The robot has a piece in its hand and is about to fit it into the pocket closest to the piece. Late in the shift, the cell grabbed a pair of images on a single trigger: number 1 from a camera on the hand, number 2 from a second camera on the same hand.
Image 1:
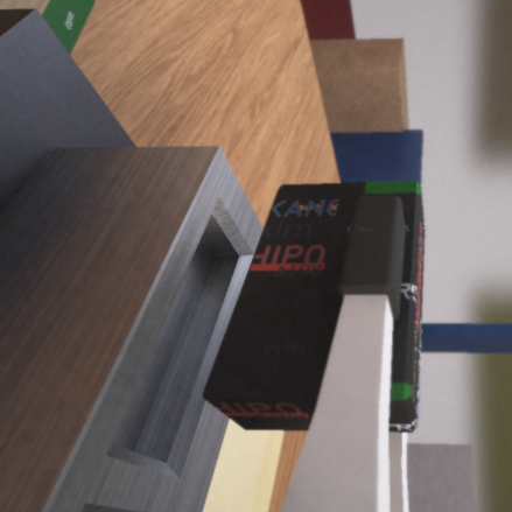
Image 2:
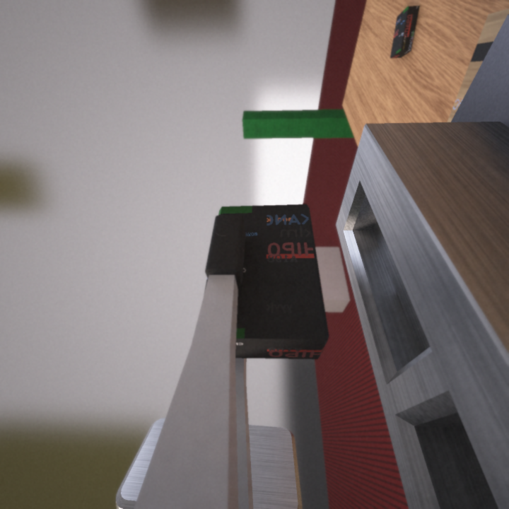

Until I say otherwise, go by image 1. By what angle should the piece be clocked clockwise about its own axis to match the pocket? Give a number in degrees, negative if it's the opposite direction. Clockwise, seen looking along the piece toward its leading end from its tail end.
-3
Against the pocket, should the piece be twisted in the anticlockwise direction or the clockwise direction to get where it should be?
anticlockwise
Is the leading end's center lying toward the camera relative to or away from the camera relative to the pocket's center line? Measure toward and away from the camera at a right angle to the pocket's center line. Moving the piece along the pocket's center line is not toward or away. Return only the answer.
toward
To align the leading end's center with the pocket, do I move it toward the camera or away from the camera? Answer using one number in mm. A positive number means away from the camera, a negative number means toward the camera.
3.8
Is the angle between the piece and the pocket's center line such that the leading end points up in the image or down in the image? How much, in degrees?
down, 1°
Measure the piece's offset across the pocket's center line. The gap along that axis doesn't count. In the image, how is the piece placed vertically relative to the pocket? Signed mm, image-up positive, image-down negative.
+5.6 mm
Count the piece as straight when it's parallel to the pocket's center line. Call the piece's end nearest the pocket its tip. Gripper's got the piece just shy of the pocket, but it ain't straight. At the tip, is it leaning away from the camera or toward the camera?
Away
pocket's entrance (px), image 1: (201, 326)
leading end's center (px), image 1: (260, 294)
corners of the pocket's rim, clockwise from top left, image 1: (220, 211), (248, 256), (178, 463), (122, 442)
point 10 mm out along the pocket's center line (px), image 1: (256, 326)
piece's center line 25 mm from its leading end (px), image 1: (406, 292)
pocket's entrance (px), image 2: (371, 268)
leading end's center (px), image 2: (314, 272)
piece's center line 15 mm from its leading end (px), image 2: (258, 273)
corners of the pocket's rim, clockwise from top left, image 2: (359, 190), (420, 343), (387, 371), (346, 230)
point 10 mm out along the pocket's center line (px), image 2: (328, 267)
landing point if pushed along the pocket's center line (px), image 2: (360, 273)
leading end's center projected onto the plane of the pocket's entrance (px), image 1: (190, 293)
